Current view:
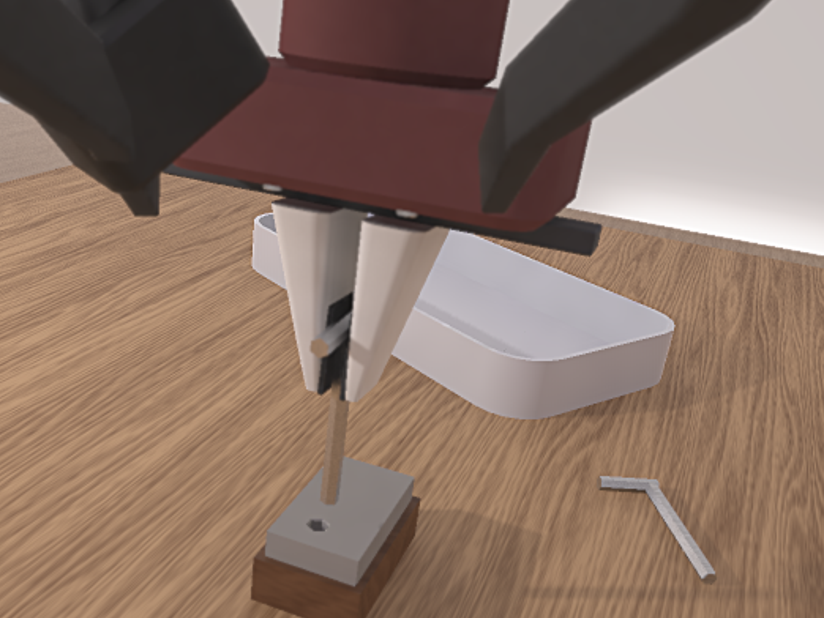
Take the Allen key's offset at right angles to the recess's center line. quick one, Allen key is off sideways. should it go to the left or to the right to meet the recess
to the left
